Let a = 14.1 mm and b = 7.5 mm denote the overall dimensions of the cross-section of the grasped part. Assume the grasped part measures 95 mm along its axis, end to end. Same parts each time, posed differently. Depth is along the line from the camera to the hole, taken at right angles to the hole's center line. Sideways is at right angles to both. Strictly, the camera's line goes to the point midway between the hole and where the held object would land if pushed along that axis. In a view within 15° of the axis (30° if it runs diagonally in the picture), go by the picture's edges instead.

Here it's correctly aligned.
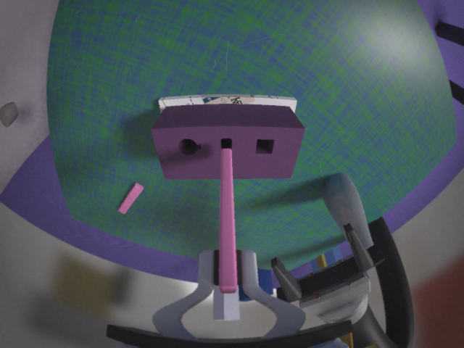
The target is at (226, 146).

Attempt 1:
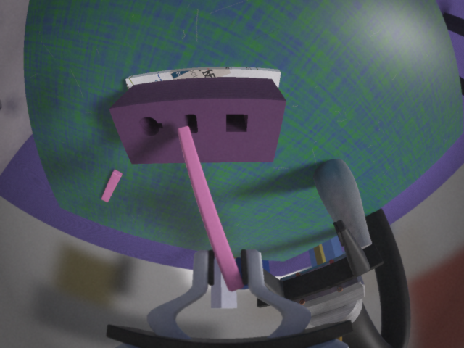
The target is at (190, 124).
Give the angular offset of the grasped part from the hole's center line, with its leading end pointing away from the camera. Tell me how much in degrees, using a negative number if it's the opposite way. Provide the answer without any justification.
-8

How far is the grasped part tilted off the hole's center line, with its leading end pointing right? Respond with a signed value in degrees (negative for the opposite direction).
-24
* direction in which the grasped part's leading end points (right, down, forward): [-0.35, -0.85, 0.40]
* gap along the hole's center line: 10 mm

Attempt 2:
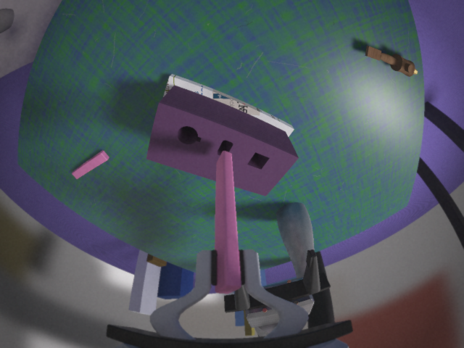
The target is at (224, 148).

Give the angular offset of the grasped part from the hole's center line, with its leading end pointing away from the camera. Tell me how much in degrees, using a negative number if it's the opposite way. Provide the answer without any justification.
1

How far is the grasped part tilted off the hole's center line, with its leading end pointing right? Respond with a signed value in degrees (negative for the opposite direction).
-1
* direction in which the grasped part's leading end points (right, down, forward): [-0.05, -0.66, 0.75]
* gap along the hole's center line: 10 mm

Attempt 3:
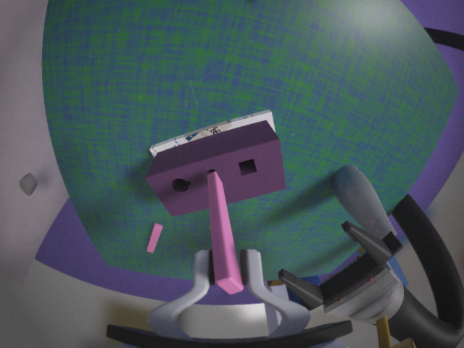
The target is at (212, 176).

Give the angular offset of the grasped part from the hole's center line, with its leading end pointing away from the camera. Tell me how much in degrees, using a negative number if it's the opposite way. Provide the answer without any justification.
10

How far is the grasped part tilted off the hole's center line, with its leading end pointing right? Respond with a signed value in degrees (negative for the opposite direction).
-3
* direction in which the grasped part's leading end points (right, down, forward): [-0.14, -0.45, 0.88]
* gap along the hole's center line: 10 mm

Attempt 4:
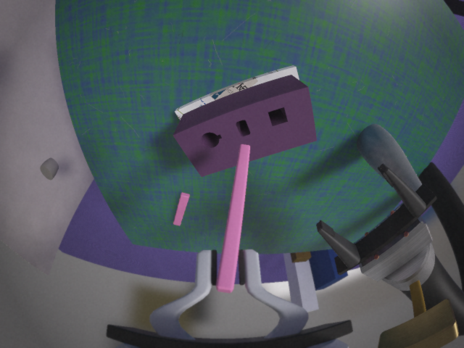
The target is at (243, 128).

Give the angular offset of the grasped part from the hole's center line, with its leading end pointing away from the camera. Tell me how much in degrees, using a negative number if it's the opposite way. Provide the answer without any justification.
-3

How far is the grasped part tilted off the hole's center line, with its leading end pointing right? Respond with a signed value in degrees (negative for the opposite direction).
9
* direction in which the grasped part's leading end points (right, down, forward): [0.13, -0.72, 0.68]
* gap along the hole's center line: 29 mm

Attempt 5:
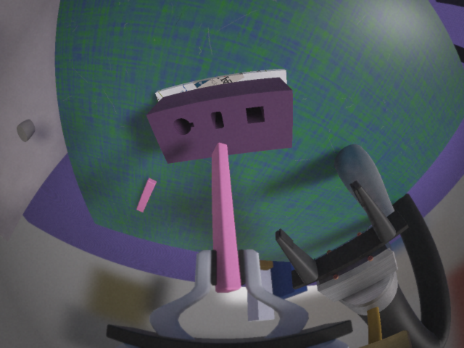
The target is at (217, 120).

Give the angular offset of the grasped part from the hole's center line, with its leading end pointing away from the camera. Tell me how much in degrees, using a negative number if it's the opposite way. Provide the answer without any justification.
-4

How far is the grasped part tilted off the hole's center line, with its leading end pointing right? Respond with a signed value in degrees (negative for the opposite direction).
-6
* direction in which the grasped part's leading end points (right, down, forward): [-0.08, -0.74, 0.67]
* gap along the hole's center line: 27 mm

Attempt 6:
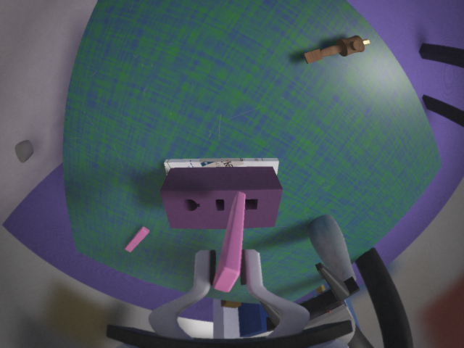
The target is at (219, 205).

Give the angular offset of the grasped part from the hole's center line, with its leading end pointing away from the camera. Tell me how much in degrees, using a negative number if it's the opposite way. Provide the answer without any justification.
19

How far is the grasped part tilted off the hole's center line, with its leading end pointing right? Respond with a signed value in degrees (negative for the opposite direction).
7
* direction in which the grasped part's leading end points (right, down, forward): [0.08, -0.22, 0.97]
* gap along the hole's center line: 20 mm

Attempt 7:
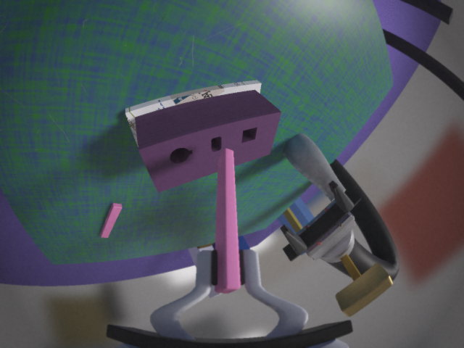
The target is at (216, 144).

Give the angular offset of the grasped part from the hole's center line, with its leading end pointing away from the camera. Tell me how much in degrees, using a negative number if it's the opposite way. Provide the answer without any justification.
19

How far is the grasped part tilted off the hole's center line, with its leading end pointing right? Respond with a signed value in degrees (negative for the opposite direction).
19
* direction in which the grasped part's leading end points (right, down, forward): [-0.03, -0.69, 0.73]
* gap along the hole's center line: 17 mm
